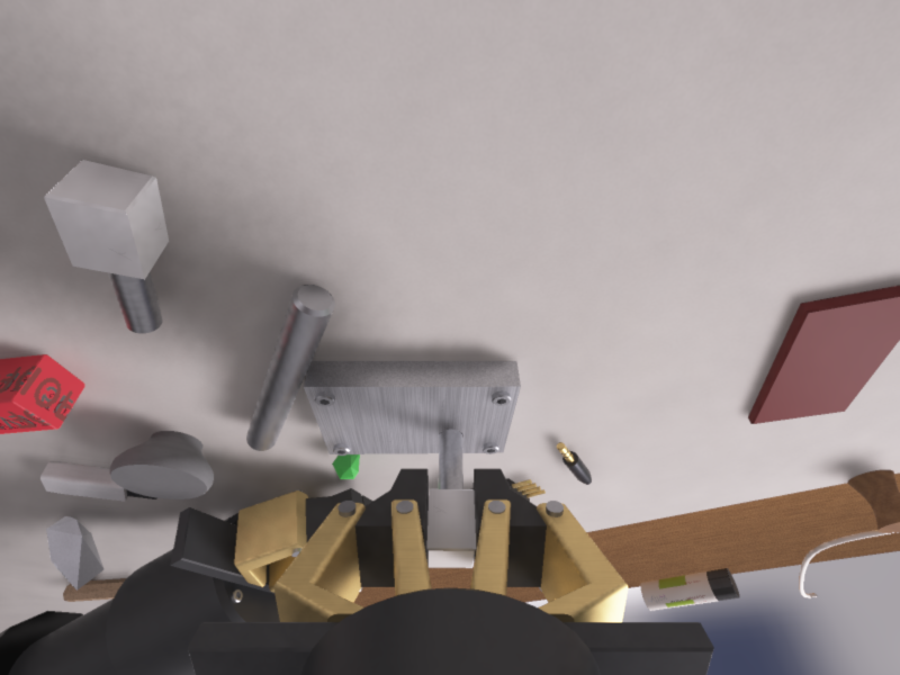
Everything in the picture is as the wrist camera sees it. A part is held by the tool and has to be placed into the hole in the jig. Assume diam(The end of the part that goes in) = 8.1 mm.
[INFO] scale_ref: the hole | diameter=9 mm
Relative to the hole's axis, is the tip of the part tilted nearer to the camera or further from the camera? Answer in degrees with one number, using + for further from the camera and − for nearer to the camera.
5
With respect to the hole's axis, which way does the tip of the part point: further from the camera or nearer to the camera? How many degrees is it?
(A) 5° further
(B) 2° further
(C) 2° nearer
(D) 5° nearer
A
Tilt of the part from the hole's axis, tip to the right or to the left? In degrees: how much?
Right, 1°
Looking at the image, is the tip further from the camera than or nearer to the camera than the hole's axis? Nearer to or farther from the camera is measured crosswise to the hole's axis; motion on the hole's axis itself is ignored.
Nearer
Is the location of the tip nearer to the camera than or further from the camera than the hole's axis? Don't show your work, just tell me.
Nearer
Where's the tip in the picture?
(450, 436)
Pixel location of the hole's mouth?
(450, 436)
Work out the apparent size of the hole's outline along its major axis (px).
25 px
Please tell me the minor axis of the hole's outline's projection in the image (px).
12 px
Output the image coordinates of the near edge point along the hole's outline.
(450, 429)
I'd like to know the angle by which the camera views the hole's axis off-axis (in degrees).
62°
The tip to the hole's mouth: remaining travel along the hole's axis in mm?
2.1 mm
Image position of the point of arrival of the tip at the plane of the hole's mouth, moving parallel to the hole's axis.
(450, 430)
